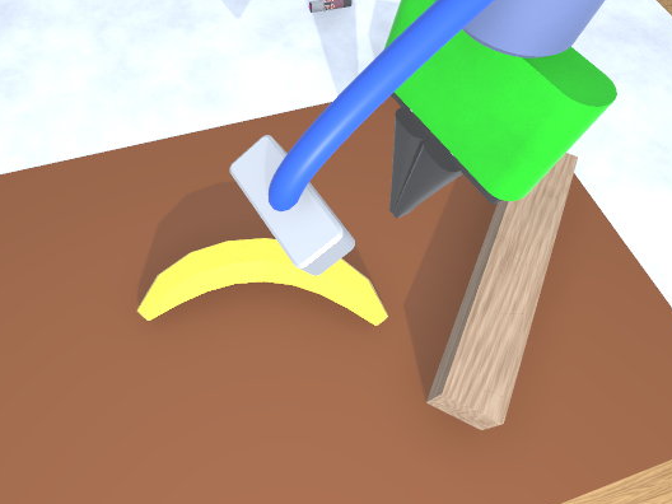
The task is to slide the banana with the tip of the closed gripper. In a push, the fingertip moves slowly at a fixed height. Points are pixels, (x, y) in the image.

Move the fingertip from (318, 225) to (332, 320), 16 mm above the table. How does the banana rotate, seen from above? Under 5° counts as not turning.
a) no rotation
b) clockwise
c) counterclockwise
b
